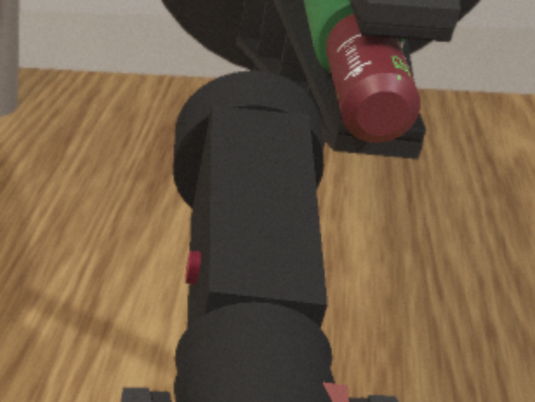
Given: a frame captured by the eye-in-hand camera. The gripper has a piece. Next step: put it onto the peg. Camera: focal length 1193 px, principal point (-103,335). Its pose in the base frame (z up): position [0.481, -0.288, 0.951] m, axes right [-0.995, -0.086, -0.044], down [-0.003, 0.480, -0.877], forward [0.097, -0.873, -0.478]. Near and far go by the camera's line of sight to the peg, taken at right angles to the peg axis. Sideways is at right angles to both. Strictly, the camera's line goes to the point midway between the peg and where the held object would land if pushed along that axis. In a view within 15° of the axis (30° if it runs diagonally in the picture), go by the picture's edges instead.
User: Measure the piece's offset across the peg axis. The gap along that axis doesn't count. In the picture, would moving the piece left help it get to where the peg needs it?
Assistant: No

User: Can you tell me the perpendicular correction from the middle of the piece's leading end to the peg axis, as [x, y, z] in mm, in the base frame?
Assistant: [-17.5, 2.4, 1.8]

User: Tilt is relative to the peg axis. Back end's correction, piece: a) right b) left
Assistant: a

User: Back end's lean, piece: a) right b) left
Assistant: b

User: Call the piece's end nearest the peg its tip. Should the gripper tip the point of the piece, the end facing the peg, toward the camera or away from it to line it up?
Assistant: Away from it

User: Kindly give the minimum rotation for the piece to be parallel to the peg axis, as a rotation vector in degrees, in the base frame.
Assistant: [9, -1, 0]

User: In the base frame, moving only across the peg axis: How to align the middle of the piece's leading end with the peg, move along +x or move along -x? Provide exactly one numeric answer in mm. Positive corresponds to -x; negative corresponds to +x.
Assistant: +17.5
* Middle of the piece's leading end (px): (246,131)
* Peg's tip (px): (382,113)
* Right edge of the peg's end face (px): (407,107)
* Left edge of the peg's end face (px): (357,119)
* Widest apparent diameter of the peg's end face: 52 px
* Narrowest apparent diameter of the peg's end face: 43 px
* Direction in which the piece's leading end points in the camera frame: [0.20, -0.67, 0.72]
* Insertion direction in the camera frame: [0.21, -0.54, 0.81]
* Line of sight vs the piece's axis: 33°
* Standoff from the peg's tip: 3.1 mm
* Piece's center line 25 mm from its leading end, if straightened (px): (252,216)
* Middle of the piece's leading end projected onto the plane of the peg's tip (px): (245,122)
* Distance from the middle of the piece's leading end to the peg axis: 17.7 mm
